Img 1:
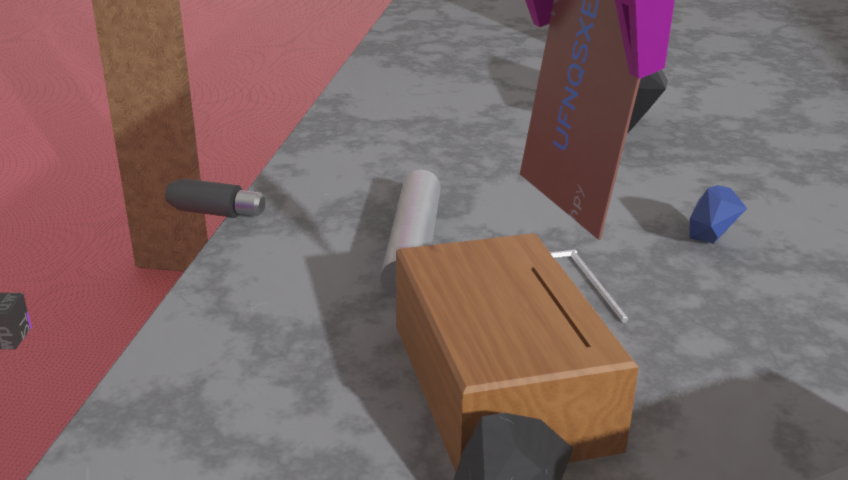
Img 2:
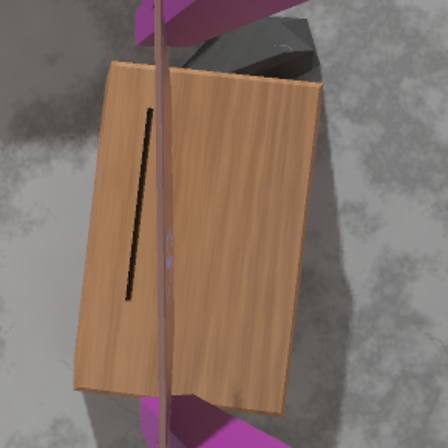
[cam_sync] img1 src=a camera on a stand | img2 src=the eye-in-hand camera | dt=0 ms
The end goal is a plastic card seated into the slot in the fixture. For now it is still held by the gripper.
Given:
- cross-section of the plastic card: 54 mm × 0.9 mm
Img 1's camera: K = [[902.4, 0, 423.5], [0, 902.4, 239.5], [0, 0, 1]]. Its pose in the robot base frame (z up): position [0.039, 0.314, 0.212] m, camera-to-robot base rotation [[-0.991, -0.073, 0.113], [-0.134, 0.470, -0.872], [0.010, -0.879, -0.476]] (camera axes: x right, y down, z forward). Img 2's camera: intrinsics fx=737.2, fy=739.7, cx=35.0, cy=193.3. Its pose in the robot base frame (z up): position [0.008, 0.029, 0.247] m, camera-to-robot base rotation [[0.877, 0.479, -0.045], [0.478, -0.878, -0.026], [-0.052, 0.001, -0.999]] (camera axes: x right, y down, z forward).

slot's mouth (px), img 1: [557, 304]
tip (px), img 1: [557, 205]
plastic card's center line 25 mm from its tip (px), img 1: [572, 135]
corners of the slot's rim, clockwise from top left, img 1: [529, 267], [534, 267], [590, 345], [585, 346]
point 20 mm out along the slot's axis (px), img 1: [562, 255]
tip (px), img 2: [171, 210]
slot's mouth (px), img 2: [139, 204]
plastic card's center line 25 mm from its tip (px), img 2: [169, 214]
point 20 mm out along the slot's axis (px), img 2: [146, 206]
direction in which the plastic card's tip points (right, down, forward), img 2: [0.19, -0.01, 0.98]
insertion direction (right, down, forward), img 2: [0.05, 0.00, 1.00]
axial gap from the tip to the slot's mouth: 0.0399 m
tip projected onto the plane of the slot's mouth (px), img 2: [152, 207]
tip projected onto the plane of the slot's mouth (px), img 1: [548, 305]
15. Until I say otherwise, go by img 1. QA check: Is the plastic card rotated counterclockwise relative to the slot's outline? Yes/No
Yes
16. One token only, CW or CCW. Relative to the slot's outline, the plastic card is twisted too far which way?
CCW
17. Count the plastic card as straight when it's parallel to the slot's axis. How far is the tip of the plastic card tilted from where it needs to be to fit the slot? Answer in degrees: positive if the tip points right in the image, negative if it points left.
-7°
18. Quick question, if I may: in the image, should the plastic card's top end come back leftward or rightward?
It should come back 7° leftward.
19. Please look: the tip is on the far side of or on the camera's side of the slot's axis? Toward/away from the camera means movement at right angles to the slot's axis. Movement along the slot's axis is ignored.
camera's side
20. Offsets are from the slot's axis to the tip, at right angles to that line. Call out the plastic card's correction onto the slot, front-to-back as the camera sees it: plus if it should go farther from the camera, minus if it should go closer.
+1.4 mm
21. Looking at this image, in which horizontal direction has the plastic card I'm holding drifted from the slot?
To the left.
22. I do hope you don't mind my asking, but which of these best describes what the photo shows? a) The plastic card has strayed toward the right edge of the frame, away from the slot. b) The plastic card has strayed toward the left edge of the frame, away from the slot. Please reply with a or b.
b
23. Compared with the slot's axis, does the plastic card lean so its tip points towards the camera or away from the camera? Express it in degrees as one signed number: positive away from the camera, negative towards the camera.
-5
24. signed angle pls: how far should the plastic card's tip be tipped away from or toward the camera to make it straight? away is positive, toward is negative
+5°
